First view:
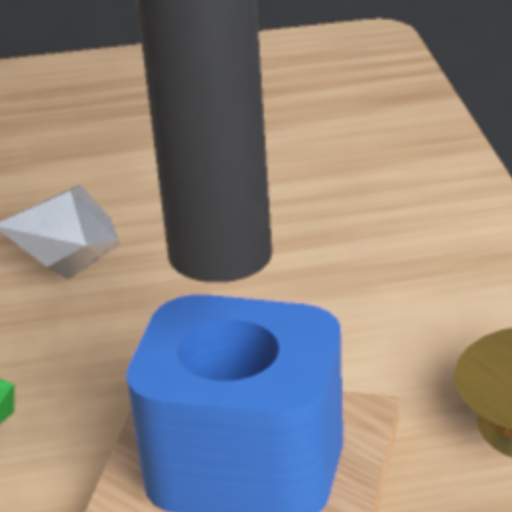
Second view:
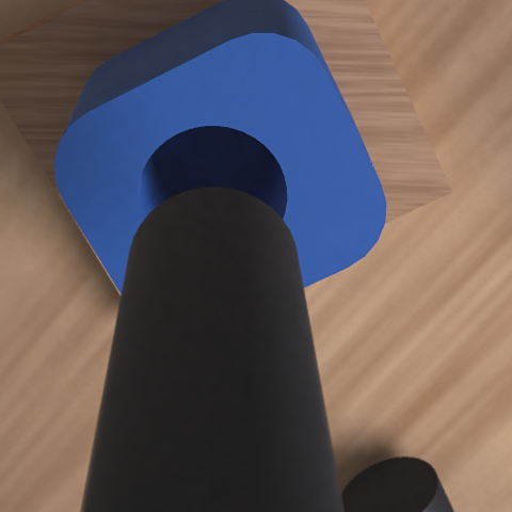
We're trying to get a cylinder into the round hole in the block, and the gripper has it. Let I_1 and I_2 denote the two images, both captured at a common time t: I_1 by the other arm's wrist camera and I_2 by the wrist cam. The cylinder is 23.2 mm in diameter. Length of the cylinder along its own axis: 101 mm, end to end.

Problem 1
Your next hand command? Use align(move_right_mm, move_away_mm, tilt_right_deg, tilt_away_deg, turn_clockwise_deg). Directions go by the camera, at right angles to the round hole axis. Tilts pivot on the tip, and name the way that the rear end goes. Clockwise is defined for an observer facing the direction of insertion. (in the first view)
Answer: align(-0.1, 0.1, 0, 0, 0)

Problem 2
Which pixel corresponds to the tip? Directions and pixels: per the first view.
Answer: (220, 253)

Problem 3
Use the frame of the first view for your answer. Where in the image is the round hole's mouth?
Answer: (228, 349)

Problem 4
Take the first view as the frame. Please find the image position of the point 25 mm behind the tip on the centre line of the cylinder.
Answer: (210, 150)

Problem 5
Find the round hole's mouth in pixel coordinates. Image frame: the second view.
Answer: (212, 197)

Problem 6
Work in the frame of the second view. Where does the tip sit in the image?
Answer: (213, 266)

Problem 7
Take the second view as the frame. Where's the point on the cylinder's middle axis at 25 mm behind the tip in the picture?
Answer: (213, 359)

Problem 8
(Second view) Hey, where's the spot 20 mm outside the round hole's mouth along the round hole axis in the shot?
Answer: (212, 248)

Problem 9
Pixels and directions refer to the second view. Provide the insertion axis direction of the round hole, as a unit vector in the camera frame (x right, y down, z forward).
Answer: [-0.03, -0.37, 0.93]

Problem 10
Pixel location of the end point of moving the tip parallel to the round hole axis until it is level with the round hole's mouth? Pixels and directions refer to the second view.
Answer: (213, 197)

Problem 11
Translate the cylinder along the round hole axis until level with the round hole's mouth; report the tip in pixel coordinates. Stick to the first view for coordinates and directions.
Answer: (229, 350)

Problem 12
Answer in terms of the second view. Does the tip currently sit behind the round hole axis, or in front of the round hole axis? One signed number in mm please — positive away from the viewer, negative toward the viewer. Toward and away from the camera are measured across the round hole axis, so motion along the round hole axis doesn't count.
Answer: 0
